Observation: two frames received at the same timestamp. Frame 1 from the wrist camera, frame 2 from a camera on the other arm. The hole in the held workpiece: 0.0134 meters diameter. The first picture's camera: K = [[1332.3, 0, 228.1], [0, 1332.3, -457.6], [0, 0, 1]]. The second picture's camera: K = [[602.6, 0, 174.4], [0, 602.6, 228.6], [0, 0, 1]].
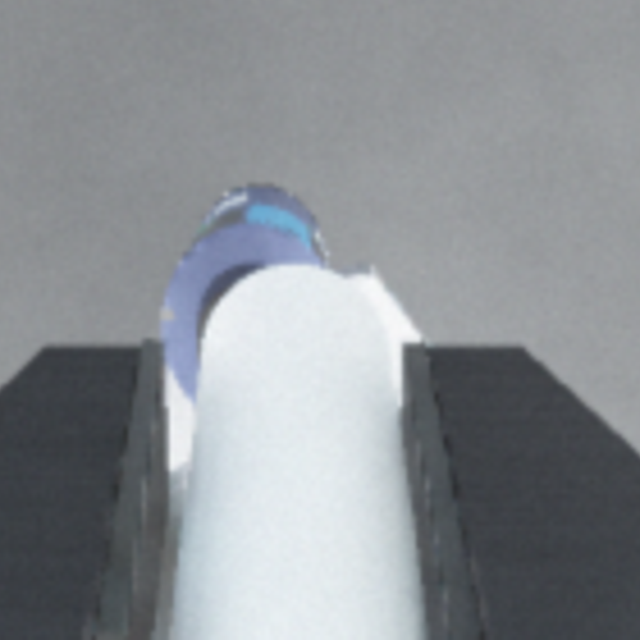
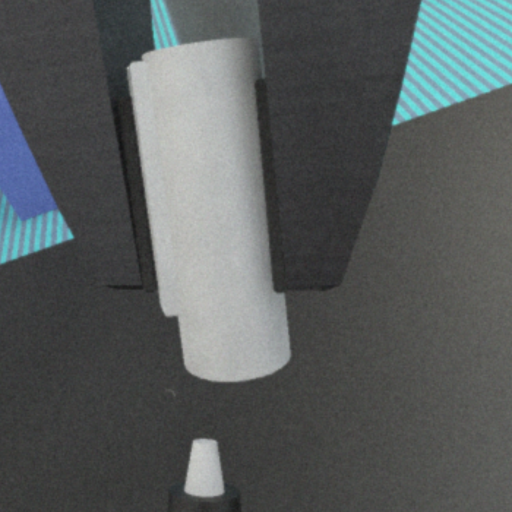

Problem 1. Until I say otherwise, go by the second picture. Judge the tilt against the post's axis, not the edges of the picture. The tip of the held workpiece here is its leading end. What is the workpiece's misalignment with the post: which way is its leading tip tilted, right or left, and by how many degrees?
Right, 7 degrees
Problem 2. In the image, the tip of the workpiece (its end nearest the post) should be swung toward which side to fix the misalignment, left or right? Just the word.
left
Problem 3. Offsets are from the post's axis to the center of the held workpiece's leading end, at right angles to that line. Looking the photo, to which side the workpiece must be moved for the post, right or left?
Left
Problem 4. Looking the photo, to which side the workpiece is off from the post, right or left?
Right
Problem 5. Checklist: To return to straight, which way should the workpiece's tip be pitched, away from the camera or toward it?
The tip should be pitched 20° toward the camera.
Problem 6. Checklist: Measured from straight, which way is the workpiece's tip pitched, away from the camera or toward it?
The tip is pitched 20° away from the camera.
